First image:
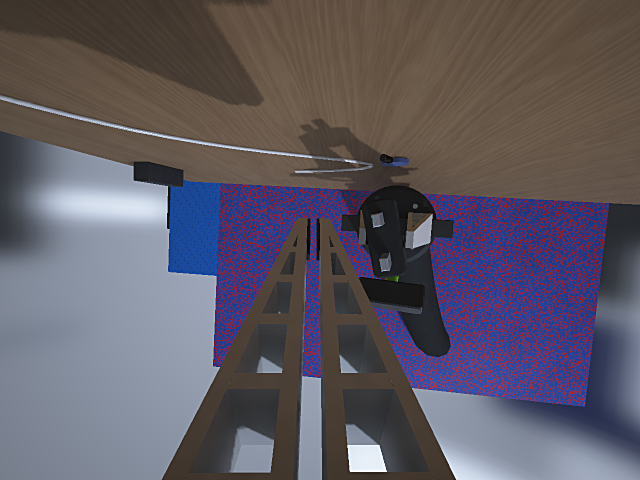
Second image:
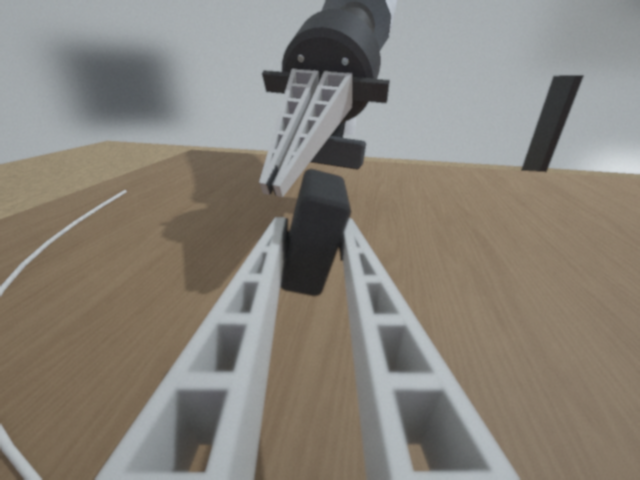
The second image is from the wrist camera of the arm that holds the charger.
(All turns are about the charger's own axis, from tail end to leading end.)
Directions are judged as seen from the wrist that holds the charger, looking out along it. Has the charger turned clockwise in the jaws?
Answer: Yes
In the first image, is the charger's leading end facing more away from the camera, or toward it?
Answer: Toward
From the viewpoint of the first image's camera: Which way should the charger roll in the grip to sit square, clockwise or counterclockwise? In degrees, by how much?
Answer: Clockwise, 14 degrees
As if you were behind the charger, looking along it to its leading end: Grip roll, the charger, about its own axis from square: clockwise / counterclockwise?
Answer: Clockwise
